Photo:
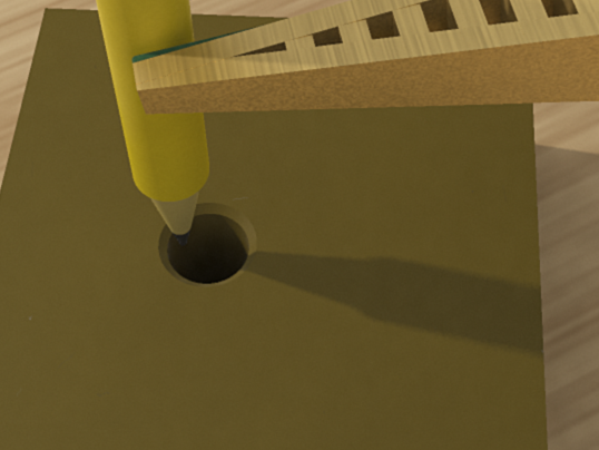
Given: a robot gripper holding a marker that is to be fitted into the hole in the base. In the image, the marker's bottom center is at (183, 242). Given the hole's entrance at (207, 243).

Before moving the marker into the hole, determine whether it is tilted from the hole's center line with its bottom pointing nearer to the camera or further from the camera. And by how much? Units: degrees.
0.0 deg

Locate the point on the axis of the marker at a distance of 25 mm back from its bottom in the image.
(168, 154)

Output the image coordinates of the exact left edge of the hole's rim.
(166, 250)

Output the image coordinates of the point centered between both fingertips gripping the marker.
(130, 34)

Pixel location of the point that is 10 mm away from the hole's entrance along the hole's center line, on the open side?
(203, 211)

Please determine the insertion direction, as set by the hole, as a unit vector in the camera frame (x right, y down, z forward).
[0.05, 0.57, 0.82]

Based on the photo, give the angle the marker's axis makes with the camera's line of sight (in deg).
32.1 deg

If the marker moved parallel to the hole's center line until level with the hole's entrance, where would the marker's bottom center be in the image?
(183, 247)
